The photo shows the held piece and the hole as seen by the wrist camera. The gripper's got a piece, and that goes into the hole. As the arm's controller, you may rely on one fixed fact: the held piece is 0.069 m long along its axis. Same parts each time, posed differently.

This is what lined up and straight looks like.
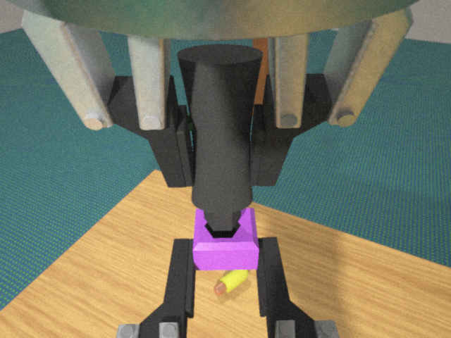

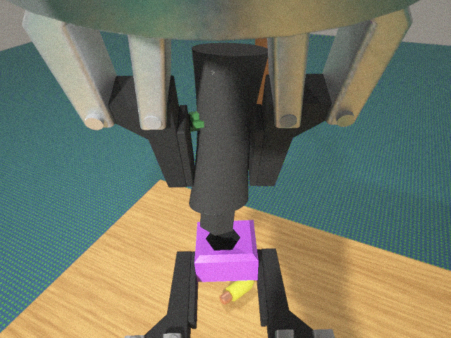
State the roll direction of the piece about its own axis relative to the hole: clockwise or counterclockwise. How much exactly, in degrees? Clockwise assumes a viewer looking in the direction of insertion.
23.5° counterclockwise

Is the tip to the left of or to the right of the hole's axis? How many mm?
2.0 mm left

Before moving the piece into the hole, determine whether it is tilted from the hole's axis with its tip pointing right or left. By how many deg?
6.4° left

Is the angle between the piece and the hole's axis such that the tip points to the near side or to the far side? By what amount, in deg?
4.5° to the near side

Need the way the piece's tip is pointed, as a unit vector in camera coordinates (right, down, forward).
[-0.08, 0.84, 0.54]

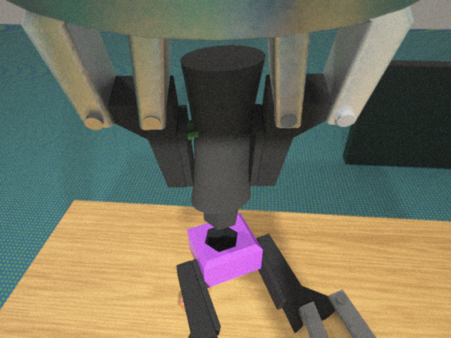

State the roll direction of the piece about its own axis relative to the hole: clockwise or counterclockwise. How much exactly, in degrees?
2.4° clockwise

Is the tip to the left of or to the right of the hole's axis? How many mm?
0.1 mm right

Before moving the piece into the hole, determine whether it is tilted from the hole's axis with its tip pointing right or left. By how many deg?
1.3° left

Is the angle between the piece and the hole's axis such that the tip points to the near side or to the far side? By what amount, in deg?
3.6° to the far side

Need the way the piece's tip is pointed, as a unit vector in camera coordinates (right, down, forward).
[-0.02, 0.74, 0.67]

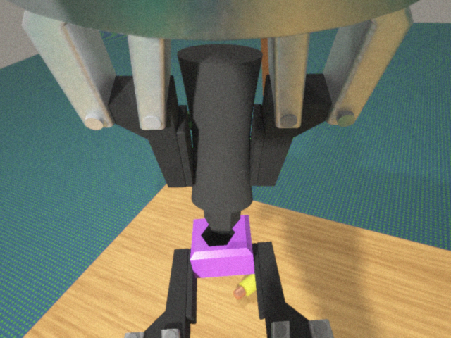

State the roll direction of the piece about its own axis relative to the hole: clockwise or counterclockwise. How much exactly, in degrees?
4.9° clockwise

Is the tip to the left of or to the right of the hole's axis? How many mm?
3.0 mm right

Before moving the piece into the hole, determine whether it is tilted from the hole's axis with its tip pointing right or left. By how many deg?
5.8° left

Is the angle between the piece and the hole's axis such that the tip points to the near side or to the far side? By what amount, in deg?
1.5° to the far side

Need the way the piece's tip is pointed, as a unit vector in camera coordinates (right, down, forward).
[0.00, 0.78, 0.63]

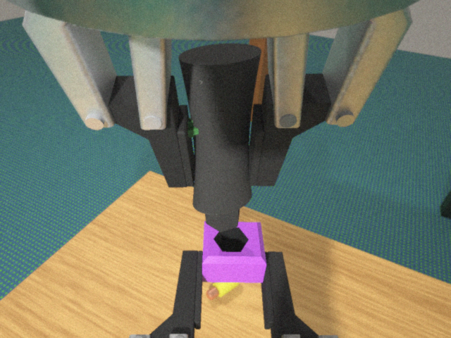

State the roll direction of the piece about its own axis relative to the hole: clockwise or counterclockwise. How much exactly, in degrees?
21.3° counterclockwise

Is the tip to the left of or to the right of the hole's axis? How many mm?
4.2 mm left

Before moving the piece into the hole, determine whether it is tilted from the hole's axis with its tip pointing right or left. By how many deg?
2.9° right

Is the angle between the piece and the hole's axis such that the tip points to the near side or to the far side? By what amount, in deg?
0.4° to the far side

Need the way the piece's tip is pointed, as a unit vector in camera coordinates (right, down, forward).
[0.00, 0.78, 0.63]

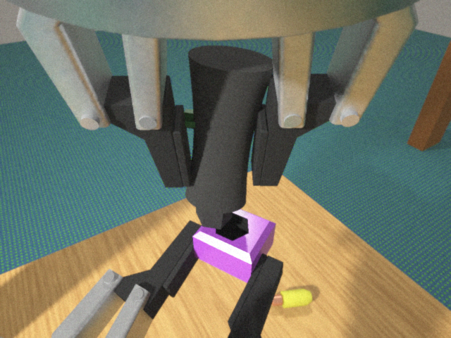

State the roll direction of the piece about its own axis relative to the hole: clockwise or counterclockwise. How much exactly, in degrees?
23.6° counterclockwise

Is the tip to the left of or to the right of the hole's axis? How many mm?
7.7 mm left

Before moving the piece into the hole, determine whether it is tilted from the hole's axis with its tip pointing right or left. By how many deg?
5.8° left

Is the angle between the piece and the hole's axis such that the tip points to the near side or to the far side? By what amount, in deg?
3.7° to the far side

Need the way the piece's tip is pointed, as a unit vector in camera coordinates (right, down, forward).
[-0.10, 0.74, 0.67]

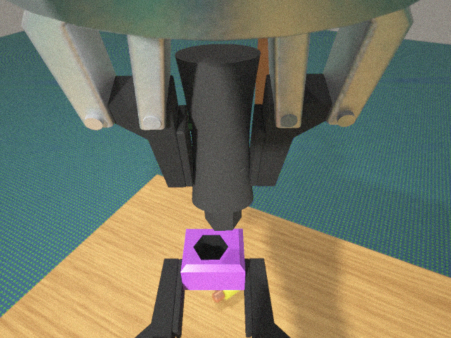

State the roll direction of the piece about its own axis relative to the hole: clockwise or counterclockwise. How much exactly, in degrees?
1.0° counterclockwise

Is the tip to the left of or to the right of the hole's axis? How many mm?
5.9 mm right

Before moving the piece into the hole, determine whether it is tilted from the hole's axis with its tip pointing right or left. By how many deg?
0.6° right

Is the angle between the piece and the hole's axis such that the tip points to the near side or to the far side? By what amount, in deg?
0.2° to the near side

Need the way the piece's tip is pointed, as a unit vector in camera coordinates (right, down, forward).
[0.02, 0.78, 0.62]

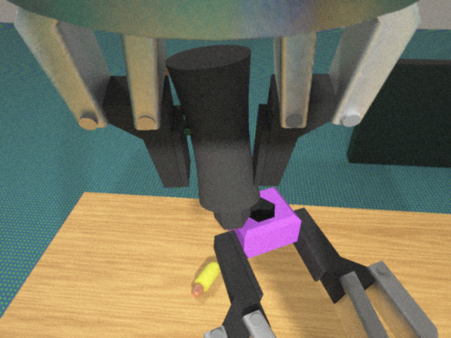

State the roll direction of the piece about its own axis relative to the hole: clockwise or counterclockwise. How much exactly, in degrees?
21.0° clockwise

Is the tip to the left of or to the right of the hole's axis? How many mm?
11.2 mm left

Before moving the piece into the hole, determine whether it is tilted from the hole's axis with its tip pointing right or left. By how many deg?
6.2° right

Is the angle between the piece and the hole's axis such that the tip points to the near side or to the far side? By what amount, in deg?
2.6° to the far side

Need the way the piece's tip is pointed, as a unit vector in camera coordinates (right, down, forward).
[0.12, 0.75, 0.65]
